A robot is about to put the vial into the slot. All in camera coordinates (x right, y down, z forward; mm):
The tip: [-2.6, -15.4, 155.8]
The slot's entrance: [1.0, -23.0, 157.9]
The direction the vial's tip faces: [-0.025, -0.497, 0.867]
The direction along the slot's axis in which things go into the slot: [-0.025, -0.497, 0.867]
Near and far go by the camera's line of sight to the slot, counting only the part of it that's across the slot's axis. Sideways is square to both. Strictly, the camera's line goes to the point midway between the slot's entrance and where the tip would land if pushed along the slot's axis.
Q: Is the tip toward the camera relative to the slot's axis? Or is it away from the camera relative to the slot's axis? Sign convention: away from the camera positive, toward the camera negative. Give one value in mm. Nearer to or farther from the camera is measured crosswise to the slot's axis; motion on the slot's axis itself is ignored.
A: 5.4
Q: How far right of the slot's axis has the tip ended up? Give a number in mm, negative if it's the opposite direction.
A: -4.0
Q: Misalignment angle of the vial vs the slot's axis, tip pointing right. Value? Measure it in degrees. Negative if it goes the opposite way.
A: 0.0
